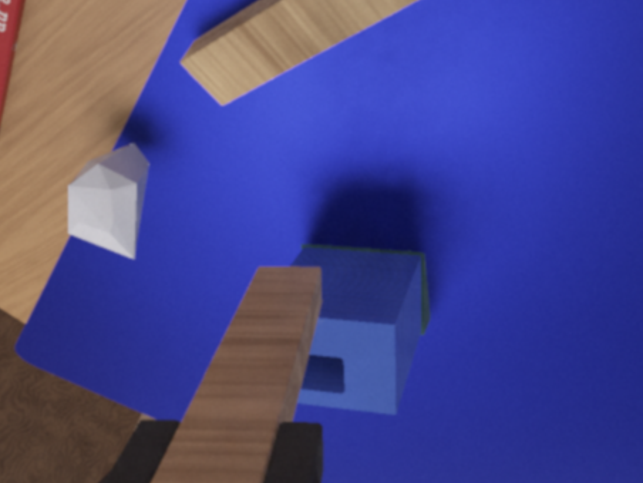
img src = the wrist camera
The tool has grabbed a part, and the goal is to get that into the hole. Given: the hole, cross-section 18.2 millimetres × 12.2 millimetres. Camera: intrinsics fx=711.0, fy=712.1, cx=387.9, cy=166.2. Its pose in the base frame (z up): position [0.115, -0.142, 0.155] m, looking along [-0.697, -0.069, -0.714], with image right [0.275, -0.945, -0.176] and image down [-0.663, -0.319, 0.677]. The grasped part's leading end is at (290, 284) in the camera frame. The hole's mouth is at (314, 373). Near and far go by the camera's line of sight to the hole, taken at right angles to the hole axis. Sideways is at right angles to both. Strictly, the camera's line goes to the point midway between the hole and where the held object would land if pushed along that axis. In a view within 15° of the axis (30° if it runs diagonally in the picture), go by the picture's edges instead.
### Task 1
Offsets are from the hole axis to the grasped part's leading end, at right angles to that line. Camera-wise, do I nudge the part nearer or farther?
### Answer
farther
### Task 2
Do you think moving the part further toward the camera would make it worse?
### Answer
Yes
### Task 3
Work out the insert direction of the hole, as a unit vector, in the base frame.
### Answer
[-0.39, -0.16, -0.91]
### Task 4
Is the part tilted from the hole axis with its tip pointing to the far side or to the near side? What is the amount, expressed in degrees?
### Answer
far side, 8 deg
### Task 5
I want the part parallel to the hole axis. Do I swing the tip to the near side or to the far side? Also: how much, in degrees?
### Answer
near side, 8 deg
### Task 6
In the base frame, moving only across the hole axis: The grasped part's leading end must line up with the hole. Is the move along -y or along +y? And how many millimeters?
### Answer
-y, 13.2 mm
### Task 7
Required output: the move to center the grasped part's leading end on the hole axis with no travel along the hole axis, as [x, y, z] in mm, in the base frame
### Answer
[-27.7, -13.2, 14.4]
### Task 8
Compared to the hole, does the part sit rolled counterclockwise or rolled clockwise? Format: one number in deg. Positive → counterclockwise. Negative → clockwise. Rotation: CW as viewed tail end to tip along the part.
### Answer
-1
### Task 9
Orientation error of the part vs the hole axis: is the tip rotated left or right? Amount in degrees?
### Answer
left, 8 deg
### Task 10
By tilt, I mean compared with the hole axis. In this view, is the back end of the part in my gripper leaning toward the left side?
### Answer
No
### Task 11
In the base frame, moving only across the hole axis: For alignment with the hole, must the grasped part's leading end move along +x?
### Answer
no
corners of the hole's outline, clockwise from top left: (283, 351), (343, 357), (345, 394), (286, 387)
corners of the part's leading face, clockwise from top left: (261, 267), (318, 268), (319, 300), (262, 299)
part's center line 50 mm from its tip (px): (252, 389)
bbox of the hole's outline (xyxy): [283, 351, 345, 394]
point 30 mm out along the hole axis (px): (279, 440)
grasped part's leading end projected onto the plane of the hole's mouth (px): (302, 267)
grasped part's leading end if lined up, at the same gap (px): (303, 393)
